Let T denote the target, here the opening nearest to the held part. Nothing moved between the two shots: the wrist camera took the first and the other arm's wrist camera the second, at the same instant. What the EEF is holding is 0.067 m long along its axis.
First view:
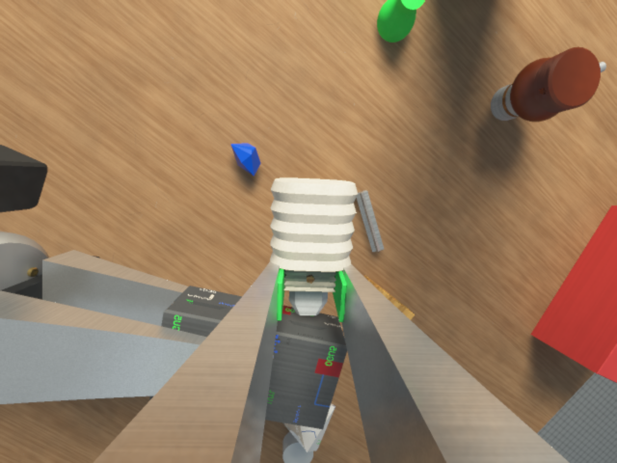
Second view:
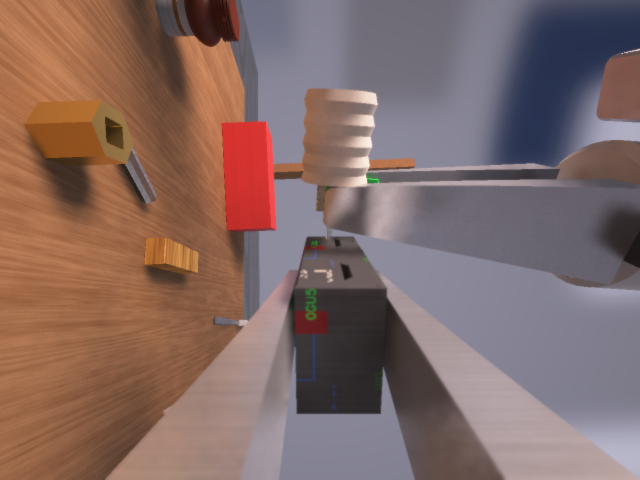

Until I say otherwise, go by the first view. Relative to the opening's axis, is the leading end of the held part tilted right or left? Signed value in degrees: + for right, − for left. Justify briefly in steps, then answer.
Leading end at (307, 314)
50 mm back along its center line: (312, 218)
If it were straight, that would be at (333, 219)
The difference has a component of 19.9 px left
At about 2.14 px/mm, that's 19.9 / 2.14 = 9.3 mm
Its back end leans asin(9.3 / 50) = 11° that way, so its leading end points right
Answer: +11
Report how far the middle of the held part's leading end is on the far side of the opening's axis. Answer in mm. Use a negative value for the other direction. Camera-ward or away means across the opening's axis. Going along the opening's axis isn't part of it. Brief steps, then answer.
The first view: leading end at (307, 314), opening at (307, 325)
The second view: leading end at (328, 236), opening at (337, 242)
Let g be the gap along the axis, d the offset away from the first view's camera, and s the offset to the right in the first view
s ≈ -1.4 mm
In the first view it looks 5.3 mm out along the axis: 0.88 g + 0.48 d = 5.3
In the second view it looks -4.7 mm across the axis (right is positive): -0.99 d + 0.11 s = -4.7
Solving: g = 3.5 mm, d = 4.6 mm
Answer: +4.6
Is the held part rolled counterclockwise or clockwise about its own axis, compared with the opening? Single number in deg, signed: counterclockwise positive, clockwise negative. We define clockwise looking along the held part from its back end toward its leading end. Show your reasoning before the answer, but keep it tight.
Across its leading end, its midline runs from (296, 314) to (318, 314)
Matched to the opening, that would run from (296, 314) to (318, 314)
So it's rolled about 0°
Answer: 0
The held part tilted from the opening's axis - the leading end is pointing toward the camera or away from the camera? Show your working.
If it were straight, the held part would be seen about 63° from end-on
It's seen about 58° from end-on
Its back end leans 63 - 58 = 5° toward the camera, so its leading end points away from the camera
Answer: away
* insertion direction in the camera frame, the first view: [-0.24, 0.95, 0.19]
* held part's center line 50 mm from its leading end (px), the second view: (337, 134)
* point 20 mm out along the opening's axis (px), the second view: (338, 204)
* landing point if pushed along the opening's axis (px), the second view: (328, 242)
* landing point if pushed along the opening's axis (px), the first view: (305, 320)
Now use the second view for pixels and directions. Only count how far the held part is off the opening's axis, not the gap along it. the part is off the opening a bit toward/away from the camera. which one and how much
toward, 0.8 mm
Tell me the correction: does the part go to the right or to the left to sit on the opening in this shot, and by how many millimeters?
To the right, 4.7 millimeters
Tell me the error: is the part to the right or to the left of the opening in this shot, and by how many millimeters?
To the left, 4.7 millimeters
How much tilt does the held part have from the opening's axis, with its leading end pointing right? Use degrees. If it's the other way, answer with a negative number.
-4
